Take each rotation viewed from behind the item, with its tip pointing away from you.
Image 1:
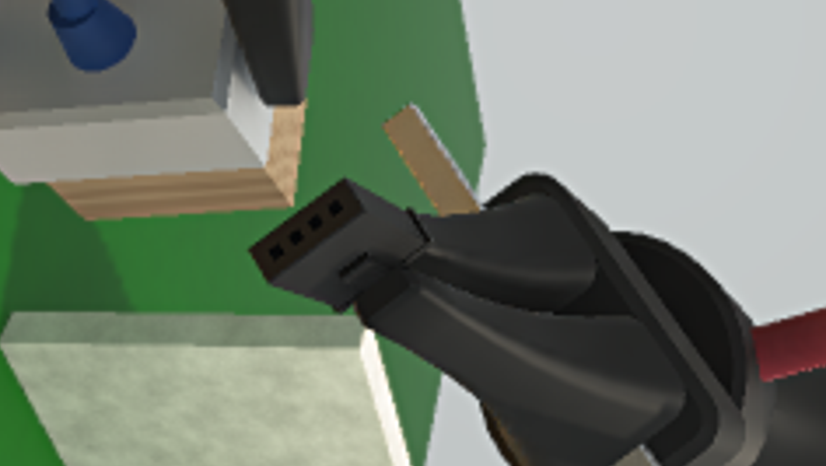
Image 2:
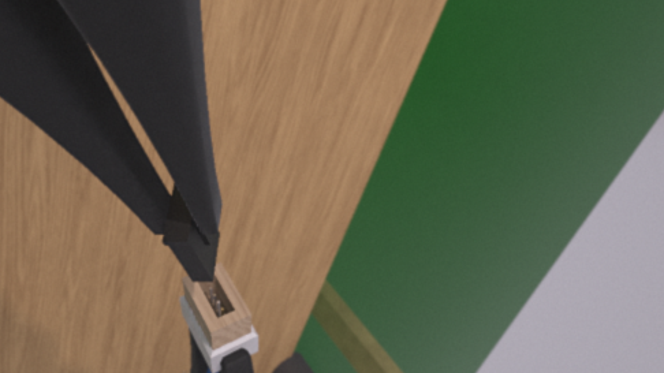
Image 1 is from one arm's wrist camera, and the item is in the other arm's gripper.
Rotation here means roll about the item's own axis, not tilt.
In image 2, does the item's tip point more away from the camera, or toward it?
away
